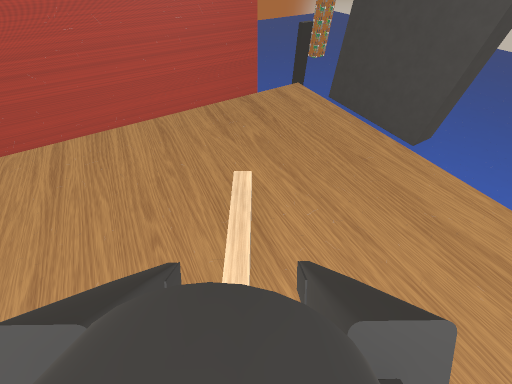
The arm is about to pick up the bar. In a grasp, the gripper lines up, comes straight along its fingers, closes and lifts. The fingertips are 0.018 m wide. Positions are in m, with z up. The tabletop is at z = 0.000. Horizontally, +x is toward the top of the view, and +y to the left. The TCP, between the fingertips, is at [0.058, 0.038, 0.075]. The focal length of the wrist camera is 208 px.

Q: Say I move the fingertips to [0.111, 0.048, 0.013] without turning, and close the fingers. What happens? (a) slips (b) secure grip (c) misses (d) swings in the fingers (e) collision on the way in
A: b
